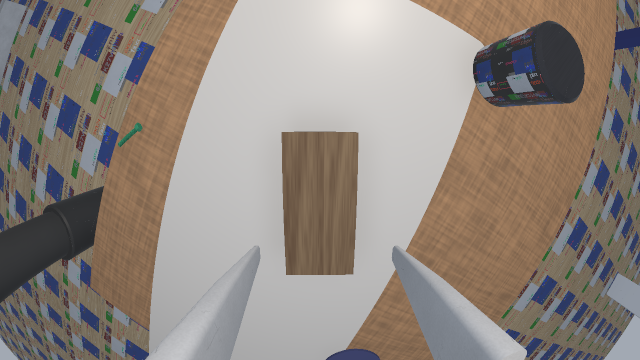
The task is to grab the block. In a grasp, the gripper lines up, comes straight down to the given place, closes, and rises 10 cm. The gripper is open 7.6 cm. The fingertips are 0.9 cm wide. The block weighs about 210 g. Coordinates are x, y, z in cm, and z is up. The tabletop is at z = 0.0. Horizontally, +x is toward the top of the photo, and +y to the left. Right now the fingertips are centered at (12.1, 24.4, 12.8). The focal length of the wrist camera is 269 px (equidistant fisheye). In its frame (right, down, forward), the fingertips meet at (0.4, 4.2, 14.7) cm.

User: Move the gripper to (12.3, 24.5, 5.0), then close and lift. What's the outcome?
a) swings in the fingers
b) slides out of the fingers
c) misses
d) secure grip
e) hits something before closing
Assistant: c

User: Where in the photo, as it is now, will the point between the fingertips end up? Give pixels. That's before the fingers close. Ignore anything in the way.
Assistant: (321, 210)

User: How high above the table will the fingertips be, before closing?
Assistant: 5.0 cm

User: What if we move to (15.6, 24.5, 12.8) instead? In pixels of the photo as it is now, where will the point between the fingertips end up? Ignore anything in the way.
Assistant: (325, 194)

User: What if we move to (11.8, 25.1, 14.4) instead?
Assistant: (314, 272)
